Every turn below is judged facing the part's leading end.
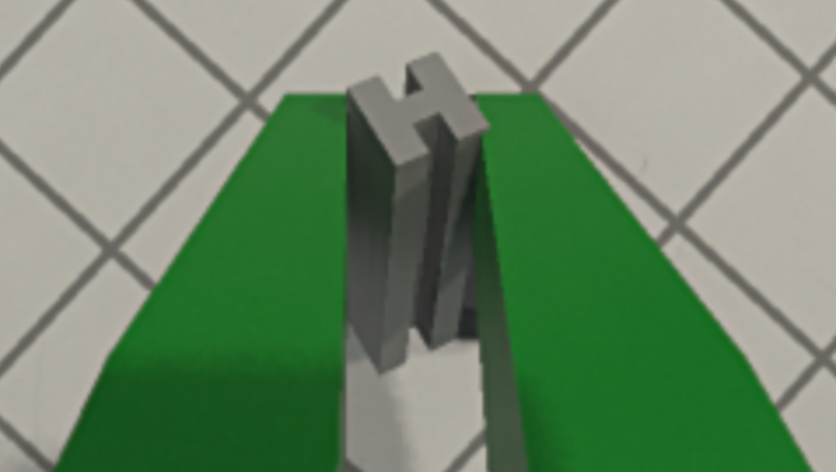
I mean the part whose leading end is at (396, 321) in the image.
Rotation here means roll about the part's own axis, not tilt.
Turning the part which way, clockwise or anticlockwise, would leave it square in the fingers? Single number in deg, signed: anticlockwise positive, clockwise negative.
+27.8
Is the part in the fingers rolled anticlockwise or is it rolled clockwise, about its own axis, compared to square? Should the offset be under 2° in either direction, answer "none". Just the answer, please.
clockwise
